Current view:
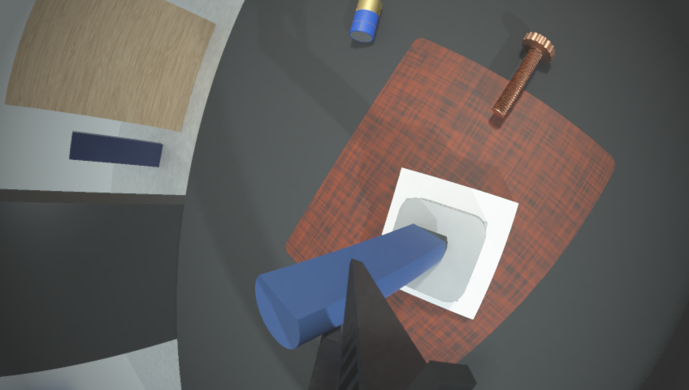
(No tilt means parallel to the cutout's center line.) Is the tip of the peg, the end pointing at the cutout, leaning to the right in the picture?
Yes

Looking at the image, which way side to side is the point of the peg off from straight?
Right

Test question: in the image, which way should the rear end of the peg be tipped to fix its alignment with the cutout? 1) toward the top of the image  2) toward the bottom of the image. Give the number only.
1

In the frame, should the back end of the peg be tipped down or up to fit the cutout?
up

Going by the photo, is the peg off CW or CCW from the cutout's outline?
It's off 7° CW.

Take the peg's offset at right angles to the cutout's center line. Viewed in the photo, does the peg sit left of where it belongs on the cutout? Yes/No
No
